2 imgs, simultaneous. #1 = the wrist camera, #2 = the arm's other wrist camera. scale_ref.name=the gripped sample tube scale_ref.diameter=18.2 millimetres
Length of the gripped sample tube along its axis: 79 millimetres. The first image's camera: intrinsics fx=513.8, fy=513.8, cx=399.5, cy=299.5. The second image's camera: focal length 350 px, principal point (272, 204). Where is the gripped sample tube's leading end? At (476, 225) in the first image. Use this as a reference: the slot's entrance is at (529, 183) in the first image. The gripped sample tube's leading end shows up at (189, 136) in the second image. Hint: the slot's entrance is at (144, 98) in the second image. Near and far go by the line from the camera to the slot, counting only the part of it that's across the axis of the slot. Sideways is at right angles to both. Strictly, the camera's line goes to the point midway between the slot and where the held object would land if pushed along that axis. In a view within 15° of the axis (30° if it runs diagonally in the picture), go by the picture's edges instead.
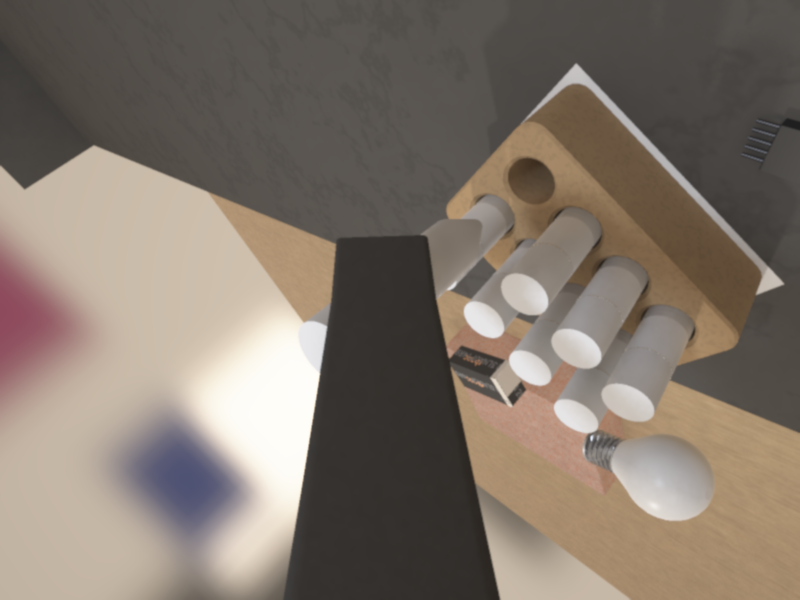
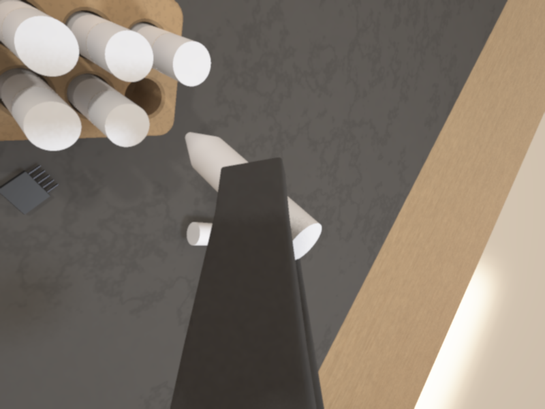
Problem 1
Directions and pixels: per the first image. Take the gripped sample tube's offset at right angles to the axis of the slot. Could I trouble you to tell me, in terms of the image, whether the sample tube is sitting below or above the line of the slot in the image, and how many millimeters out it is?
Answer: Above, 3 mm
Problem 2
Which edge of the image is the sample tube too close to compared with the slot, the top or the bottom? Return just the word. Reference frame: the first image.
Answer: top
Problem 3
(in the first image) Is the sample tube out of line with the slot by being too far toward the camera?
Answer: Yes
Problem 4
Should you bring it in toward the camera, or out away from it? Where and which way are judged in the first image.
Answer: Out away from it
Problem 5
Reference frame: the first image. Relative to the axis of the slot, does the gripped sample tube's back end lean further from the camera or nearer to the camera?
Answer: Nearer
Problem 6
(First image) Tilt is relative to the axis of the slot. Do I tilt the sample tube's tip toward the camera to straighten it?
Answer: Yes.
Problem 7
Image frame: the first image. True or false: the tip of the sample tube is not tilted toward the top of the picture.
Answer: True
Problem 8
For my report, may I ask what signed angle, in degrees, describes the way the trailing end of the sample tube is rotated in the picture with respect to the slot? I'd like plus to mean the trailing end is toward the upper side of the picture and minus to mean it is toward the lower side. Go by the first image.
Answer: +2°
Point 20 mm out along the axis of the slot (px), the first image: (504, 207)
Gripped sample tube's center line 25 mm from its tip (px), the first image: (439, 256)
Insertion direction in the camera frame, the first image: [0.60, -0.59, 0.54]
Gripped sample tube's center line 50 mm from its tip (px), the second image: (254, 197)
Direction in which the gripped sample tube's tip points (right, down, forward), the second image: [-0.64, -0.59, 0.49]
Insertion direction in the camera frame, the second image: [-0.65, -0.46, 0.60]
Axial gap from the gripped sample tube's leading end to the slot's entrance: 43 mm
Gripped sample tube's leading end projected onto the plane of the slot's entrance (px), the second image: (149, 109)
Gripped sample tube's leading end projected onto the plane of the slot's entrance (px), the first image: (533, 169)
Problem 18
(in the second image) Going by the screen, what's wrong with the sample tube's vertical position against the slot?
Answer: It's low
